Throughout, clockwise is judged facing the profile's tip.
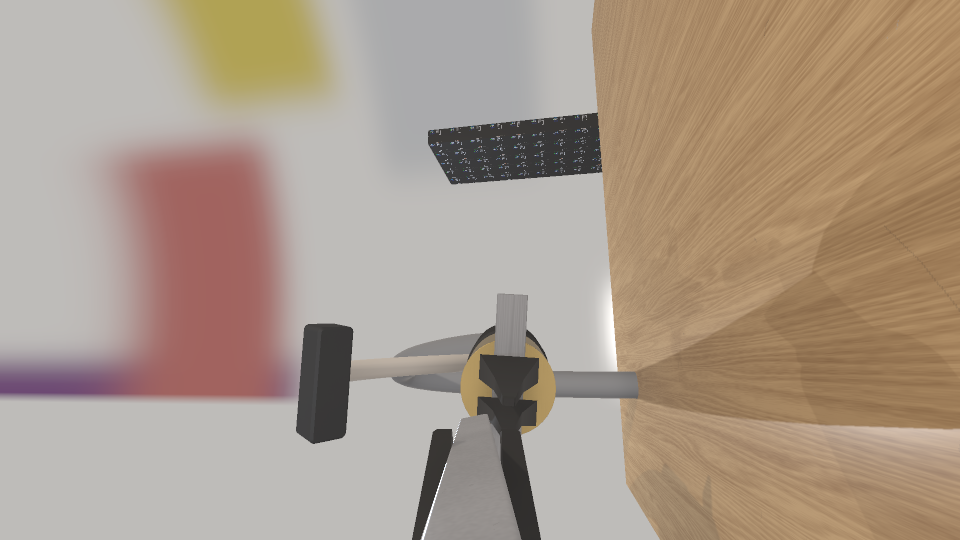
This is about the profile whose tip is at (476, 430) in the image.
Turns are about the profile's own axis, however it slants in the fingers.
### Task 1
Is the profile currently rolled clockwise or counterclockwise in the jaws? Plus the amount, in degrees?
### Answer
Clockwise, 11°
